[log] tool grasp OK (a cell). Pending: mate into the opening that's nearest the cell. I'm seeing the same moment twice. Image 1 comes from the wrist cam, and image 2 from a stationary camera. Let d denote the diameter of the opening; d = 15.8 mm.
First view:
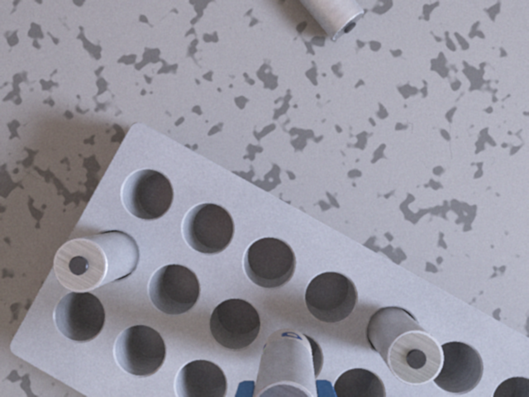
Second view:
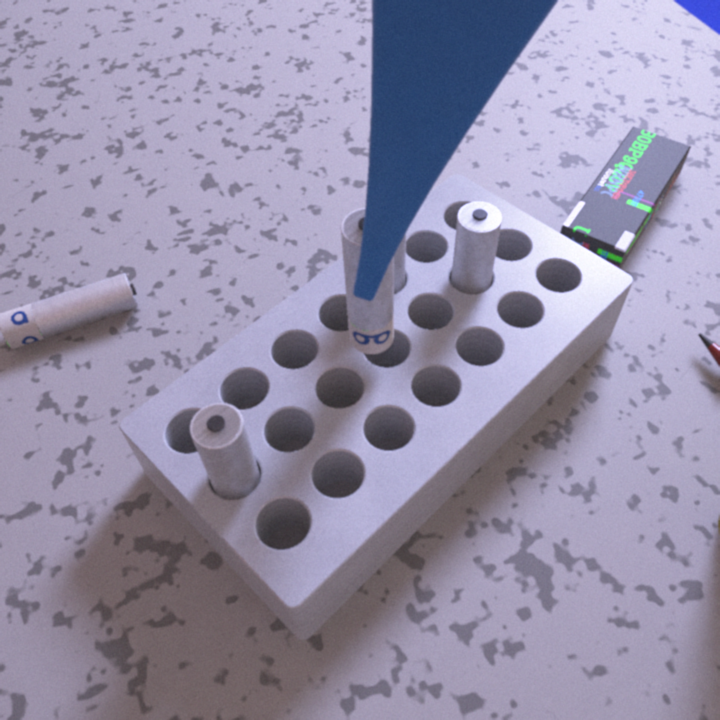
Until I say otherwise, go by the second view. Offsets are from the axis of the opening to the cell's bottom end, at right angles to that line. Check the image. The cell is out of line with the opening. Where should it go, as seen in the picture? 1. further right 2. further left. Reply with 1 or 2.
1
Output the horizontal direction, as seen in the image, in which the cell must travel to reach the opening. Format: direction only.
right
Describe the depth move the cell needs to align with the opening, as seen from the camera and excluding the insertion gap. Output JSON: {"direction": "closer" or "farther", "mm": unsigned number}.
{"direction": "farther", "mm": 2}
